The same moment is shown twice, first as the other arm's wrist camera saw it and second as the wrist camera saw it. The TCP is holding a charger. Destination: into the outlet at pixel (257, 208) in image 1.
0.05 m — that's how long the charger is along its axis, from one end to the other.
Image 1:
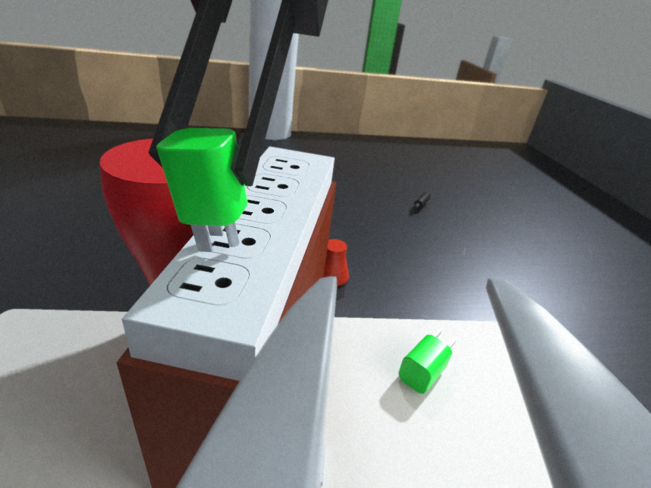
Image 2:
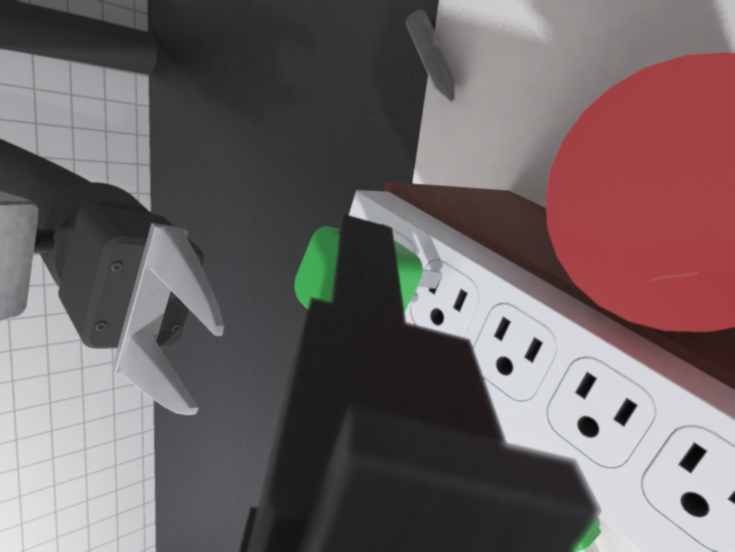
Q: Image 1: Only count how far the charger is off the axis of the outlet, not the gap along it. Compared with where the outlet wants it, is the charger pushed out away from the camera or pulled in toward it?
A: Pulled in
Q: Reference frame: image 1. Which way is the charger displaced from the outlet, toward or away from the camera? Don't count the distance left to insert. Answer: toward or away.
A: toward
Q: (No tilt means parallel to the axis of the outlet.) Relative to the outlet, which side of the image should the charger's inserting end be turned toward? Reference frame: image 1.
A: Left
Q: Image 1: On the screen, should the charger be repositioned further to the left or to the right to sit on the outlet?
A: It should be repositioned further to the right.
